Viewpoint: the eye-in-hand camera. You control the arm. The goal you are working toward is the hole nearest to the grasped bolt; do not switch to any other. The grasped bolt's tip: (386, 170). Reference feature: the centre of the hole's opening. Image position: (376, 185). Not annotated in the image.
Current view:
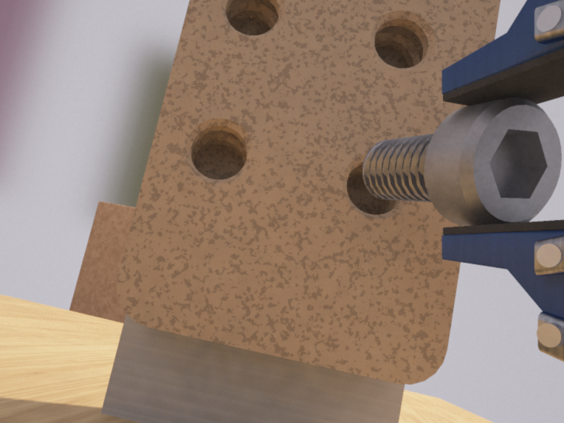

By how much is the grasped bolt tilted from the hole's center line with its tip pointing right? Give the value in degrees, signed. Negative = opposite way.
-17.0
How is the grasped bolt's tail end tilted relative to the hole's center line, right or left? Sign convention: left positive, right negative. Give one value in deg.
-17.0
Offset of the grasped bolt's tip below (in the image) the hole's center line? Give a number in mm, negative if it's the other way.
-1
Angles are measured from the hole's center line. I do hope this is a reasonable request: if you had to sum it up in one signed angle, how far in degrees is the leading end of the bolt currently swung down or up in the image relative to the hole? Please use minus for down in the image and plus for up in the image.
+16.0°
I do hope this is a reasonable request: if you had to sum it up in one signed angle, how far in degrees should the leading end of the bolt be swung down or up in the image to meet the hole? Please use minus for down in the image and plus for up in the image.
-16.0°
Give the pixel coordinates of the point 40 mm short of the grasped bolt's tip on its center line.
(484, 166)
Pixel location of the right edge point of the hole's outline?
(405, 185)
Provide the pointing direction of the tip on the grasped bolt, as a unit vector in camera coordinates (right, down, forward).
[-0.31, -0.14, 0.94]
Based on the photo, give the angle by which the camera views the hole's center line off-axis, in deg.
24.6°
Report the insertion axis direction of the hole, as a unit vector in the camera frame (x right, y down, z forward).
[-0.02, 0.14, 0.99]
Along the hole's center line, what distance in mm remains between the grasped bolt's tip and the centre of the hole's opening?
13 mm
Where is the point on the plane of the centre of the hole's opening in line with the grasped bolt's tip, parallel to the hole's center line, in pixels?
(373, 182)
